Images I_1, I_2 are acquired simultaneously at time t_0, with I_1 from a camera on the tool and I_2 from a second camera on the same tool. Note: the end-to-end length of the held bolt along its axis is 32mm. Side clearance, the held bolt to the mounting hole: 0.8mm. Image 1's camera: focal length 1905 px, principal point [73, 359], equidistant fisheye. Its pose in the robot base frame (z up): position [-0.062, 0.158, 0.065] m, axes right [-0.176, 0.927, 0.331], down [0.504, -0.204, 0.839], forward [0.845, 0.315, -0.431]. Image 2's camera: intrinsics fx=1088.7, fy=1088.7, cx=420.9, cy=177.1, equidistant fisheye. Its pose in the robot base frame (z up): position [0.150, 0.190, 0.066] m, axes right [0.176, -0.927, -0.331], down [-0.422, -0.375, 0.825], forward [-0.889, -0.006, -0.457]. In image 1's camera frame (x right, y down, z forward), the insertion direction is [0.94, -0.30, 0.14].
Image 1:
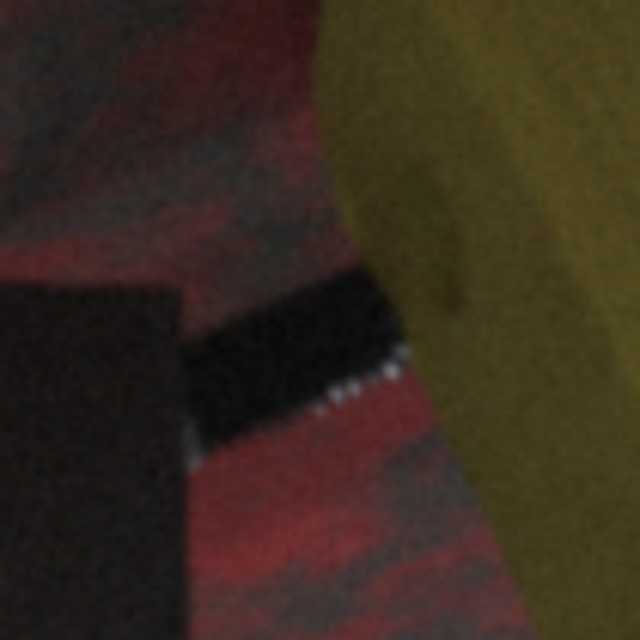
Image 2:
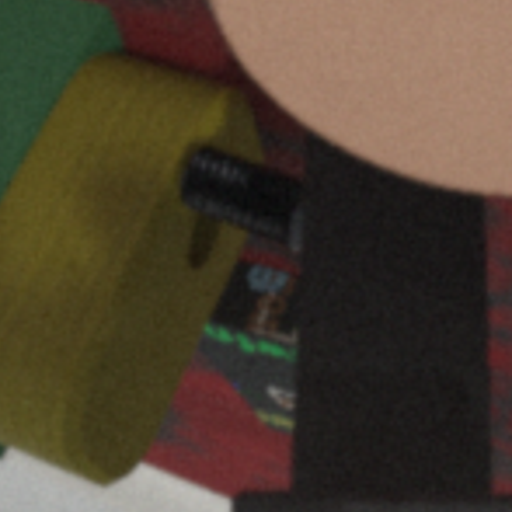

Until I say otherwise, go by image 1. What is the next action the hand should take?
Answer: Tilt the held bolt's back end 6.0° up in the image, pivoting on its tip. Shift the held bolt 3.6 mm up in the image and 11.9 mm towards the camera. Then push it straight in.
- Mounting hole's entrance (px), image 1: [430, 236]
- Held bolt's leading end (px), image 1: [381, 315]
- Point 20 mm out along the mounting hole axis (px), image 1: [102, 340]
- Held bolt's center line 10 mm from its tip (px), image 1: [240, 378]
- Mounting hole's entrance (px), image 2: [205, 234]
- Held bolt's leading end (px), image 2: [196, 176]
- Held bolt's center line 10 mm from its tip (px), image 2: [270, 204]
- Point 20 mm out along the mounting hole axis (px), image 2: [354, 283]
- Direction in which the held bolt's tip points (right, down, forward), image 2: [-0.91, -0.31, 0.27]
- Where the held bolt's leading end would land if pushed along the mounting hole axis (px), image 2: [192, 174]
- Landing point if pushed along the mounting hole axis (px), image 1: [389, 312]
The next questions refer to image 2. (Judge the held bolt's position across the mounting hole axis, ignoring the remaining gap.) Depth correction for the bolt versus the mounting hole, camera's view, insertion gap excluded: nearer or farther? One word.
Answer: farther
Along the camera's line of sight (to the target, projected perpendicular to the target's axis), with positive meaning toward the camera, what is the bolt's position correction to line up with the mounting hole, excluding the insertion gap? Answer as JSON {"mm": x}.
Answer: {"mm": -10.7}
